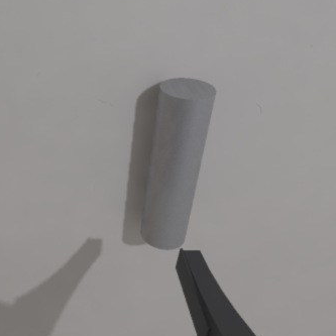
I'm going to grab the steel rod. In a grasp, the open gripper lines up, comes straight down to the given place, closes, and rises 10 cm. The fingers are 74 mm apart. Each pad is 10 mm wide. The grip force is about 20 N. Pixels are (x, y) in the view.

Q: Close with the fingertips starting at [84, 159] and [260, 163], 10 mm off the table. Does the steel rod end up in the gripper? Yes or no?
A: Yes
